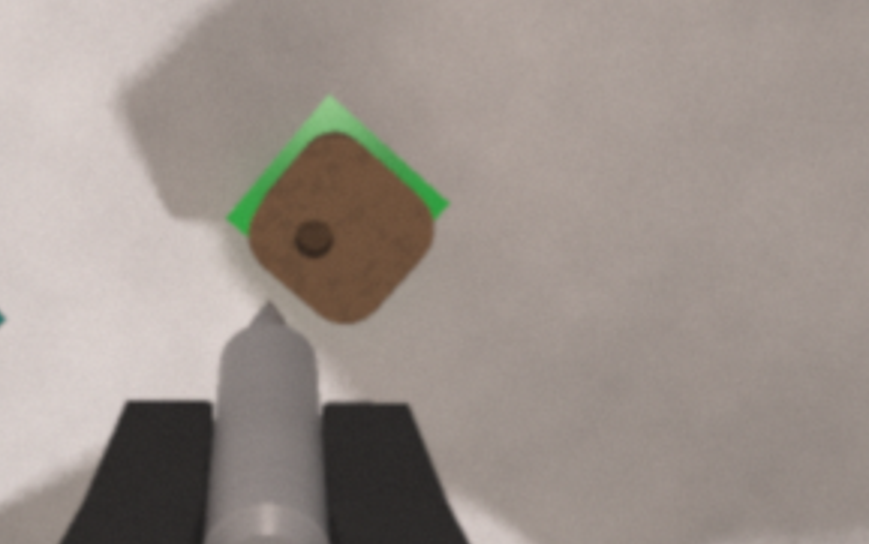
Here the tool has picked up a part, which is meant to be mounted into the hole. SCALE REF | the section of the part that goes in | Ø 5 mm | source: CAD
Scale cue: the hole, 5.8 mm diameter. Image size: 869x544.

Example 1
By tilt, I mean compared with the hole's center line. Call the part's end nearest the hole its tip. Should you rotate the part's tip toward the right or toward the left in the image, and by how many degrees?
Toward the right, 1.9°
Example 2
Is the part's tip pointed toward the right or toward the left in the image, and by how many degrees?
Toward the left, 1.9°
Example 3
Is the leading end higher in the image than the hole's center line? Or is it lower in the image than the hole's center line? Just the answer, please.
Lower
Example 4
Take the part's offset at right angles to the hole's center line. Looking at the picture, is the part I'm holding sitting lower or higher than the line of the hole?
lower
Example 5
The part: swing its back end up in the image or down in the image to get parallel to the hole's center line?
Up
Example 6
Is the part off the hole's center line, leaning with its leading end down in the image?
No
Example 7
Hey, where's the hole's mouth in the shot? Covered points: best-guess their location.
(314, 240)
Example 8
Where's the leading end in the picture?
(269, 302)
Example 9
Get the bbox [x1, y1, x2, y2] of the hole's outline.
[295, 221, 332, 258]
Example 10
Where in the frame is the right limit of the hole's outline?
(332, 240)
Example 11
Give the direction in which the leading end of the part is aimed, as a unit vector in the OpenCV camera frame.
[-0.03, -0.52, 0.85]
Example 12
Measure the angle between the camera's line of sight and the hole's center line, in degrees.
6.7°
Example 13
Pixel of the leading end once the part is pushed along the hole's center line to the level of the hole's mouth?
(275, 277)
